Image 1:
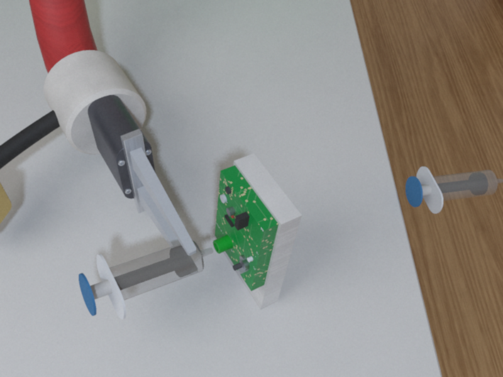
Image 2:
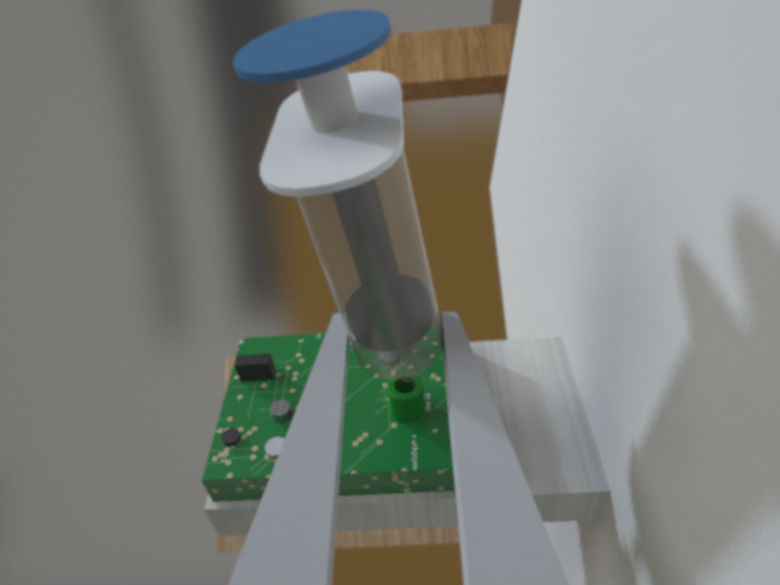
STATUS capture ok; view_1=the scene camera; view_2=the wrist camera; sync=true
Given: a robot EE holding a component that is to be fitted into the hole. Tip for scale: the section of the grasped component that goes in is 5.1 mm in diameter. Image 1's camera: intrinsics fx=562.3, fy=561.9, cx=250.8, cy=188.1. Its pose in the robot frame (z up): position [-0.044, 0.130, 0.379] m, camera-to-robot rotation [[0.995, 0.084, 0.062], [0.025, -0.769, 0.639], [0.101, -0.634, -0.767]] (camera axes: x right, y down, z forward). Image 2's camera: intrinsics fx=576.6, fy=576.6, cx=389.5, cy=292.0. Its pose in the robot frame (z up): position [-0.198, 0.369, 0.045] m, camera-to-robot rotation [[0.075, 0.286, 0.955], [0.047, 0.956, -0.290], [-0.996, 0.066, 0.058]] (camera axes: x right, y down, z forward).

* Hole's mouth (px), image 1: (216, 247)
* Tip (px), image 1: (212, 250)
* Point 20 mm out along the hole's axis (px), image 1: (190, 258)
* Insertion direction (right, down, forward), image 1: [0.85, -0.34, 0.40]
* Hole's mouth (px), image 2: (404, 384)
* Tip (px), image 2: (408, 376)
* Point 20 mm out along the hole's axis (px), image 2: (399, 332)
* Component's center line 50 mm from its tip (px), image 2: (364, 225)
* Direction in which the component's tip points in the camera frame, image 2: [0.21, 0.74, 0.65]
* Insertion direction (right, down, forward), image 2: [0.09, 0.75, 0.65]
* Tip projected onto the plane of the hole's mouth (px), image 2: (409, 384)
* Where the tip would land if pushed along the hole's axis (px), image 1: (216, 248)
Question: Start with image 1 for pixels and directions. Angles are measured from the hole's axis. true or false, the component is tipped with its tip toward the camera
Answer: false
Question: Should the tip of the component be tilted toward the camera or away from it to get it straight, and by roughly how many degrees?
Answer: Toward the camera, 6°
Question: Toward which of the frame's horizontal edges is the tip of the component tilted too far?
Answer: Toward the bottom edge
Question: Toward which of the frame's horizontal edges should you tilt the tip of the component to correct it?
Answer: Toward the top edge
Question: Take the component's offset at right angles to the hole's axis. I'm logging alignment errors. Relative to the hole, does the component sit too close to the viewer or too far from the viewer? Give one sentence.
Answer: It sits too far from the viewer.
